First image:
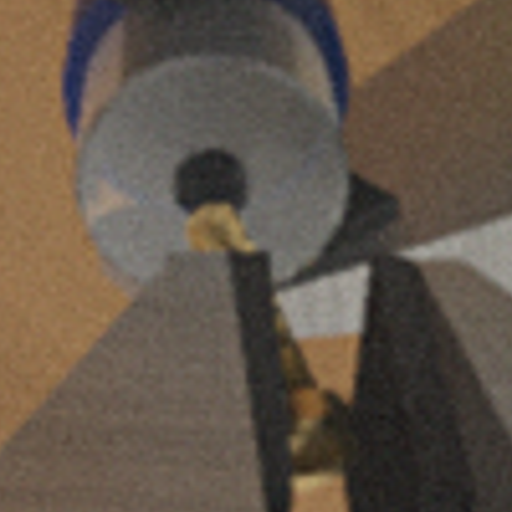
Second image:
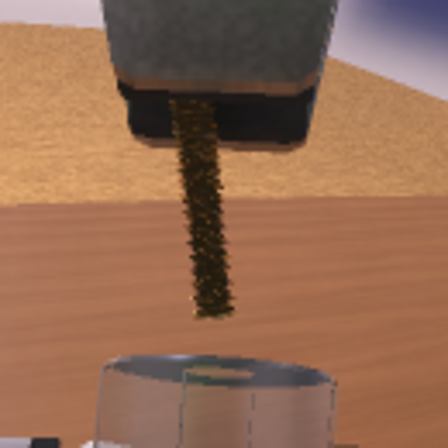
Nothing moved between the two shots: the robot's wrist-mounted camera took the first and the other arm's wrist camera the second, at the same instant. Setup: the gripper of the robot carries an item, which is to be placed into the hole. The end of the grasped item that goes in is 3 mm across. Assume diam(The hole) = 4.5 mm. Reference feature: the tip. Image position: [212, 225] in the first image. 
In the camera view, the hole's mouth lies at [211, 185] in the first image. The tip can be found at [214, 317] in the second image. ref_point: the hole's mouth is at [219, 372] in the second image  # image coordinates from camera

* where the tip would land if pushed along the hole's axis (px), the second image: [211, 372]
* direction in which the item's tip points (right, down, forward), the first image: [-0.18, -0.47, 0.86]
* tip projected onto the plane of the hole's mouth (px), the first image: [210, 194]
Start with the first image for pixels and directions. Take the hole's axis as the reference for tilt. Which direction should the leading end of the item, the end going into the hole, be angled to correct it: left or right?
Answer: right
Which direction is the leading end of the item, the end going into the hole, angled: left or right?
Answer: left
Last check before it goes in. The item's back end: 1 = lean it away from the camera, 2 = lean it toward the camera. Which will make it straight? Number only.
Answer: 2
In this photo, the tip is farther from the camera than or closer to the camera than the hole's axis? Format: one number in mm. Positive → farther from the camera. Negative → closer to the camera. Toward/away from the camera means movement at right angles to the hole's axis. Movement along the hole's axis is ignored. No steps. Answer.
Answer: 0.5
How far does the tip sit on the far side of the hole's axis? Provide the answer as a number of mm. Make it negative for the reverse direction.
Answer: 0.5
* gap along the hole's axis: 3.5 mm
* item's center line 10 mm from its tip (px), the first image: [267, 351]
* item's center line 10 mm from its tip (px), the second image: [198, 161]
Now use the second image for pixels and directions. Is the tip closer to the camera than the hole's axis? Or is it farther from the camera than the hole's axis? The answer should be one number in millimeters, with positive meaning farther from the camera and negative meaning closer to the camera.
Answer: 0.0
